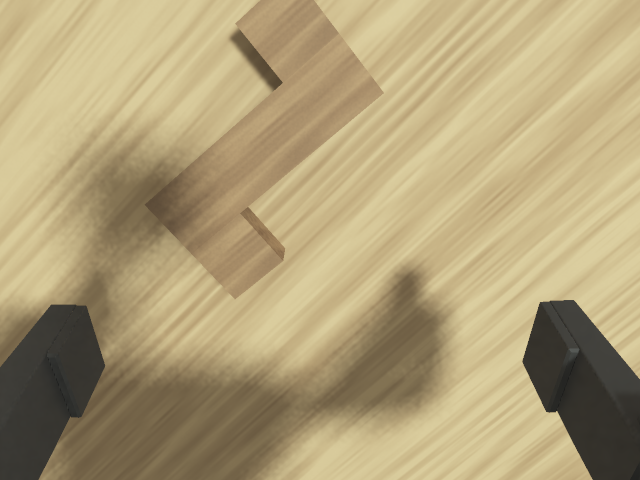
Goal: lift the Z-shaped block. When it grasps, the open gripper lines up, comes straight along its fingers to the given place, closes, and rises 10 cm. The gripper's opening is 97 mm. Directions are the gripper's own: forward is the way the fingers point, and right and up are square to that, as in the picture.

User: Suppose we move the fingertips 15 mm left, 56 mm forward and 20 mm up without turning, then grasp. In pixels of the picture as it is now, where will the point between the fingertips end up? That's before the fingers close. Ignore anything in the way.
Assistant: (261, 153)

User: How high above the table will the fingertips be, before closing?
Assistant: 14 mm

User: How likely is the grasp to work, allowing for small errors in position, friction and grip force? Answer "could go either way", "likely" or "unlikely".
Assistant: unlikely
